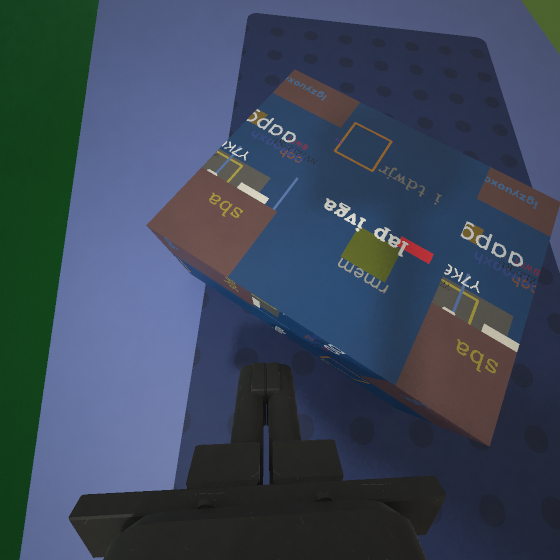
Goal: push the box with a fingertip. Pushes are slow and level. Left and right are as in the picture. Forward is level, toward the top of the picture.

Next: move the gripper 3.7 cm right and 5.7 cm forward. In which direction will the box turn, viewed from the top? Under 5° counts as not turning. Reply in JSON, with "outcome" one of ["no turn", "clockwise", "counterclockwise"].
{"outcome": "no turn"}

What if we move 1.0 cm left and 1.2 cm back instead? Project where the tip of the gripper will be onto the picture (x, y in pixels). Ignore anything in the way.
[245, 405]

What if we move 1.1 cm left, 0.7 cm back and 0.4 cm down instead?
[245, 392]

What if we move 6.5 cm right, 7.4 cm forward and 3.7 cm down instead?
[349, 274]

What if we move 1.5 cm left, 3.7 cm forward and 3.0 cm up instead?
[234, 298]
